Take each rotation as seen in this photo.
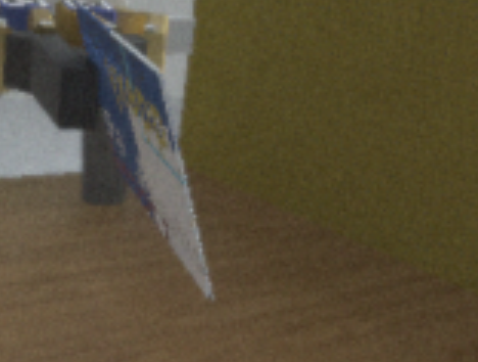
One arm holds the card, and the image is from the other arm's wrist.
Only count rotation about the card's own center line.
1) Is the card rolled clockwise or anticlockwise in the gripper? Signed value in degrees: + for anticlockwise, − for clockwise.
18

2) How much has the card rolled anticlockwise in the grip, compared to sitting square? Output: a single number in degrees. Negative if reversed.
18
